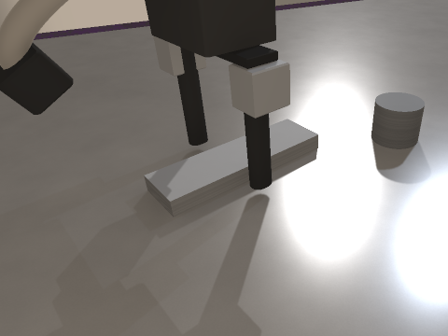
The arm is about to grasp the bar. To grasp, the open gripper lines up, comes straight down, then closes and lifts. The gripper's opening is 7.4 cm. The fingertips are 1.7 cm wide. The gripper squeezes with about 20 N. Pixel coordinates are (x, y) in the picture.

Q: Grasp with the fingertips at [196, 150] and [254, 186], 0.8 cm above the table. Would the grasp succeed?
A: Yes.
